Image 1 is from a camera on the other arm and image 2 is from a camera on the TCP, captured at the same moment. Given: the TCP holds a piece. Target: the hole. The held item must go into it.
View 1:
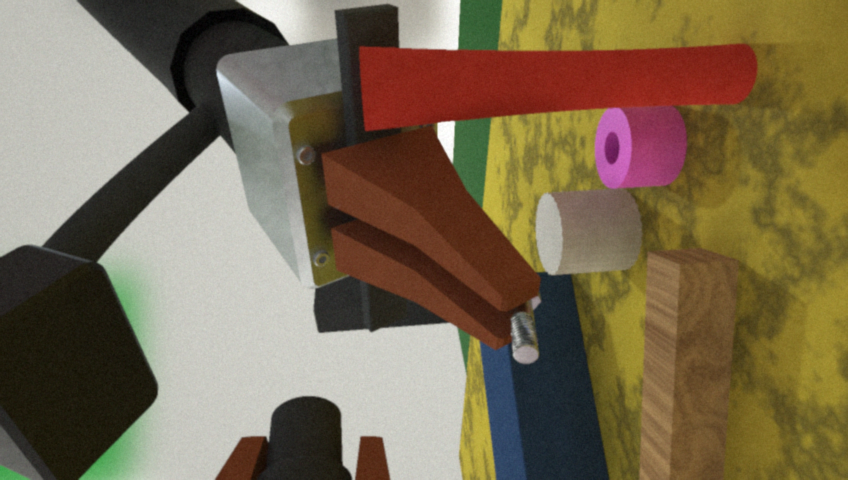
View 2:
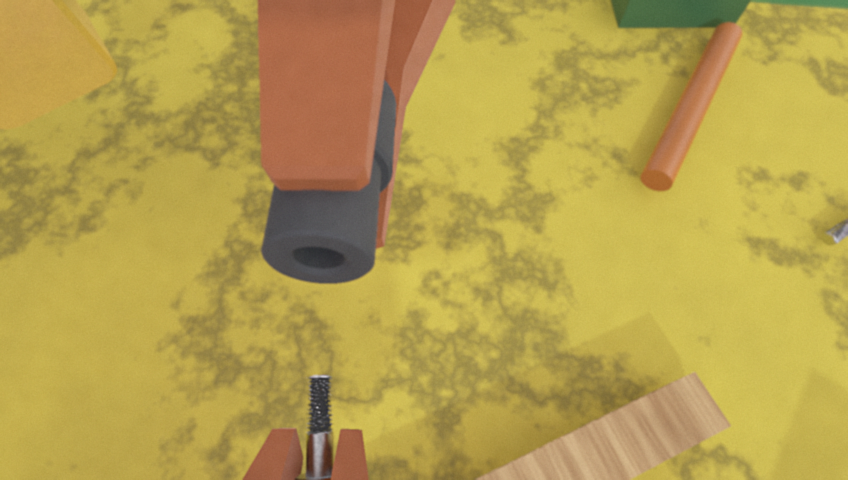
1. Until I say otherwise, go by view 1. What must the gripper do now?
Tilt the piece's back end 14° to the left and 5° nearer to the camera, pivoting on its tip. Shift the piece 42.9 mm to the left and 2.7 mm further from the camera. Then push it straight in.
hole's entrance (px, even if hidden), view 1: (306, 416)
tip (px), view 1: (526, 355)
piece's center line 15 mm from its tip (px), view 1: (521, 305)
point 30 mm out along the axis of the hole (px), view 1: (310, 308)
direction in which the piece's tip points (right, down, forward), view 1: [-0.10, 0.52, -0.85]
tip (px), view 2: (320, 375)
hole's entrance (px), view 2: (318, 261)
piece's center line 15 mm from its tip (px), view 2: (319, 463)
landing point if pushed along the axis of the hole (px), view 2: (321, 366)
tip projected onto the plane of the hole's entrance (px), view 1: (529, 362)
